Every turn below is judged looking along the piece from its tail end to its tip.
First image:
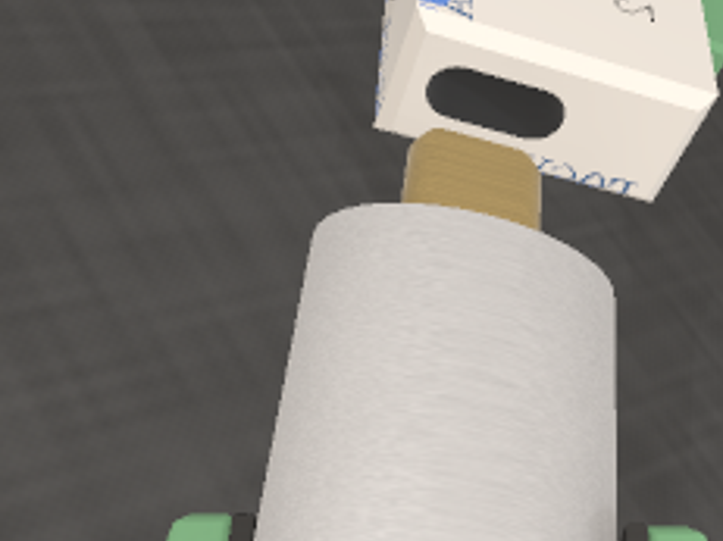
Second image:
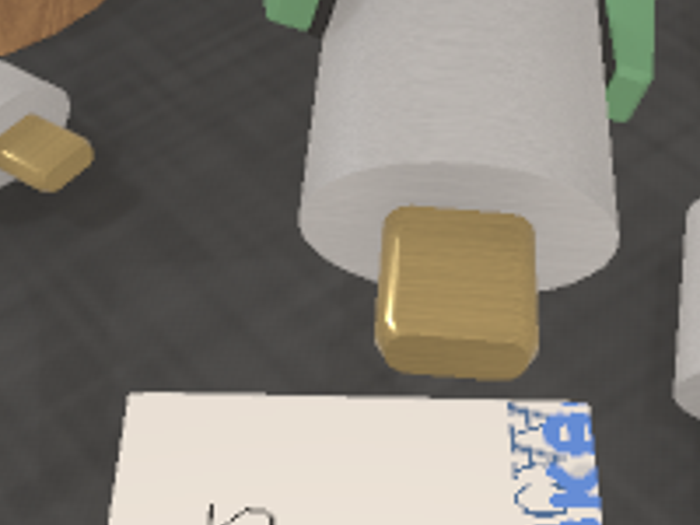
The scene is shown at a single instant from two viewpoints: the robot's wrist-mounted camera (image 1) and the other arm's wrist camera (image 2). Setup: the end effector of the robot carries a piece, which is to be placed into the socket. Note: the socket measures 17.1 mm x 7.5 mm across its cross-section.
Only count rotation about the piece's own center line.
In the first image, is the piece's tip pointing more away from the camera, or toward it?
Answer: Away
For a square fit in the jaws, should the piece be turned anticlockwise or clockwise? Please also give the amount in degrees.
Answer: 15 degrees anticlockwise
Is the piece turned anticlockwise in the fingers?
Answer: No
